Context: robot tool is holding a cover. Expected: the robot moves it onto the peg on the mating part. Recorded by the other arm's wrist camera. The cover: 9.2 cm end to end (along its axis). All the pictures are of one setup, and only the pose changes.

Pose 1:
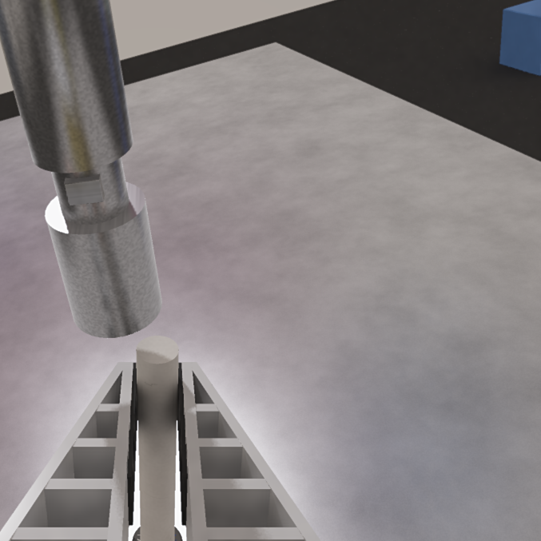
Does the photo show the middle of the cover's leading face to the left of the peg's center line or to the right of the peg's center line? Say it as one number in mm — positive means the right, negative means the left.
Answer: -7.8
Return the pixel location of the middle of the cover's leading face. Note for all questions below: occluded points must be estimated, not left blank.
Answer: (117, 307)
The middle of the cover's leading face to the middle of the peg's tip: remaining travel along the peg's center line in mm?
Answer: 7.3 mm

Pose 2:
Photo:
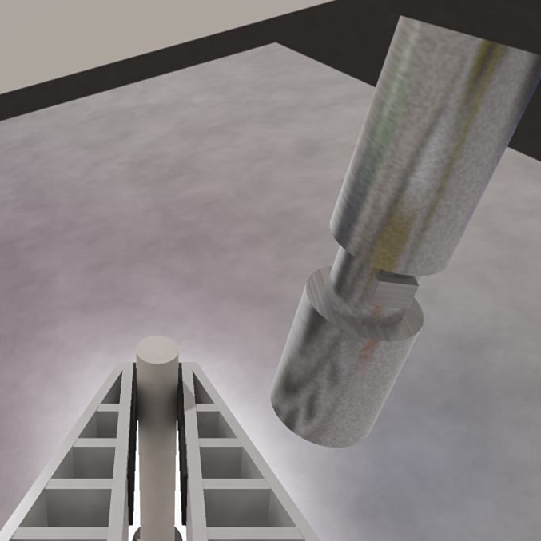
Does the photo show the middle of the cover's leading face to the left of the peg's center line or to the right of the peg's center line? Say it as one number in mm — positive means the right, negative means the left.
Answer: 31.1
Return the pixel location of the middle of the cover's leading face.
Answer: (320, 406)
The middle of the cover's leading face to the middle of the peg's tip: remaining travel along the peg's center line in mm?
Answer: 2.8 mm

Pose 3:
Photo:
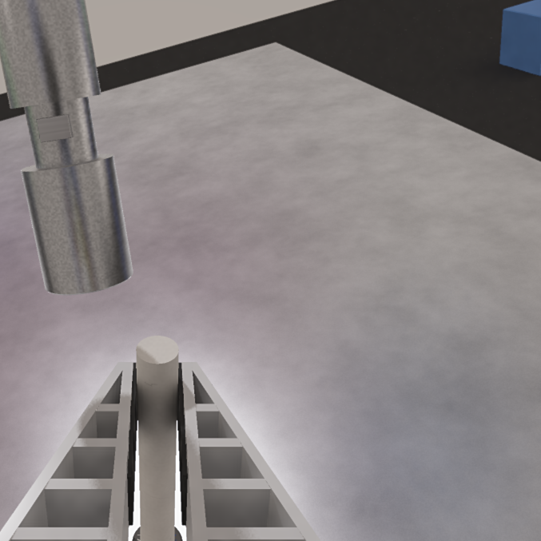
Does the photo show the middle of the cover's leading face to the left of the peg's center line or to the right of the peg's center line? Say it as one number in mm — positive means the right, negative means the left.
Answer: -13.2
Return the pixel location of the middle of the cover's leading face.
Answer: (89, 280)
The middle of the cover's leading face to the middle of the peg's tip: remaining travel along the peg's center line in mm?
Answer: 11.0 mm

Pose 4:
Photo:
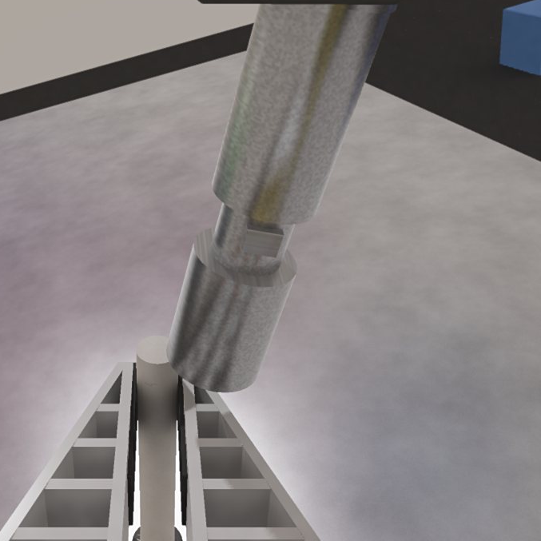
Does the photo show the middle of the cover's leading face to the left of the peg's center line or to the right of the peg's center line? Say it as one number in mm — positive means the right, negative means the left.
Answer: 10.8
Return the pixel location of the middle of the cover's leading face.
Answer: (212, 358)
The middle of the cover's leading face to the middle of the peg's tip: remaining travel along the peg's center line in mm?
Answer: 3.0 mm

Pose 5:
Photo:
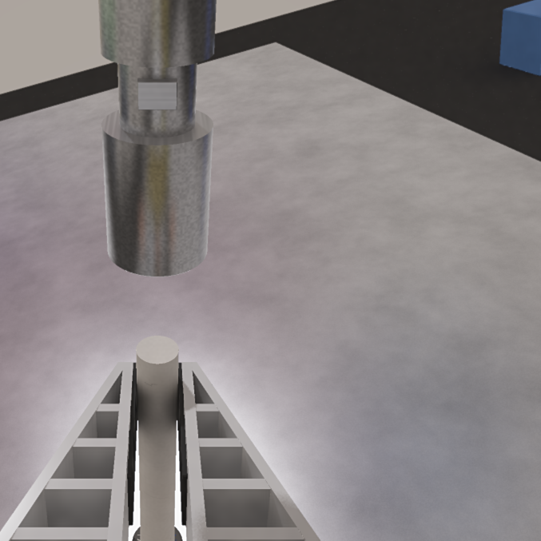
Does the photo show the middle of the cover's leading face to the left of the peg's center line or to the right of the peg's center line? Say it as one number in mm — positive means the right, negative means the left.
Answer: 0.0
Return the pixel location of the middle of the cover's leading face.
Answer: (157, 249)
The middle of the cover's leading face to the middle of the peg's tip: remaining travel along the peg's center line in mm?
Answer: 23.6 mm
